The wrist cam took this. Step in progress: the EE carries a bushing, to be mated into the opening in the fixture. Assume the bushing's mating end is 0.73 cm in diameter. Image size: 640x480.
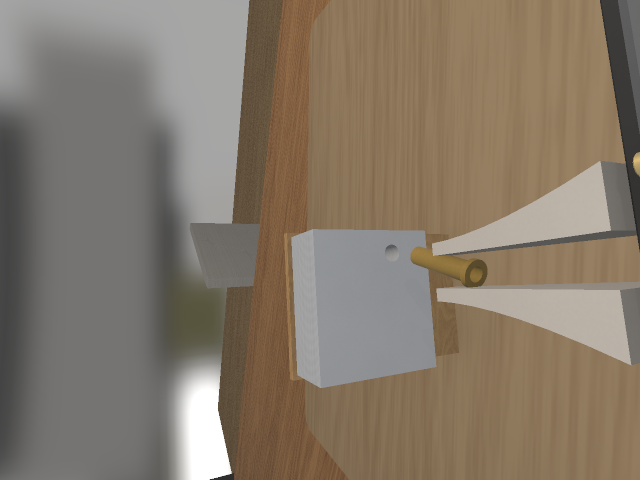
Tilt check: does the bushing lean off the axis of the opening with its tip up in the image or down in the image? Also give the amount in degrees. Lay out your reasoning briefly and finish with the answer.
Tip at [417, 255]
20 mm back along its center line: [455, 267]
If it were straight, that would be at [456, 250]
The difference has a component of 17.2 px down in the image
At about 2.95 px/mm, that's 17.2 / 2.95 = 5.8 mm
Its rear end leans asin(5.8 / 20) = 17° that way, so its tip points up in the image
Answer: up, 17°
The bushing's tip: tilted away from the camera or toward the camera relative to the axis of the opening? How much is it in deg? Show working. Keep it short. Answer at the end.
Tip at [417, 255]
20 mm back along its center line: [455, 267]
If it were straight, that would be at [456, 250]
The difference has a component of 1.5 px toward the camera
At about 2.2 px/mm, that's 1.5 / 2.2 = 0.7 mm
Its rear end leans asin(0.7 / 20) = 2° that way, so its tip points away from the camera
Answer: away, 2°
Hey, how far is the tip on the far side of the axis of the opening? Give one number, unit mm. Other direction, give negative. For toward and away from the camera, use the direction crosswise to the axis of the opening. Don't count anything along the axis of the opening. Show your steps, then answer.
Tip at [417, 255], opening at [392, 253]
Gap along the axis ≈ 24.4 mm
Pushed straight in, it lands at [382, 260]
Its miss has a component of 10.9 px toward the camera
Scale that way ≈ 1.84 px/mm
Offset = 10.9 / 1.84 = 5.9 mm
Answer: -5.9
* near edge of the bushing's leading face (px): [410, 256]
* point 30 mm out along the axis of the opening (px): [438, 245]
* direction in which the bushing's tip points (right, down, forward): [-0.41, -0.17, 0.90]
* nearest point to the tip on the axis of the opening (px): [428, 247]
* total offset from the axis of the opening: 6.5 mm
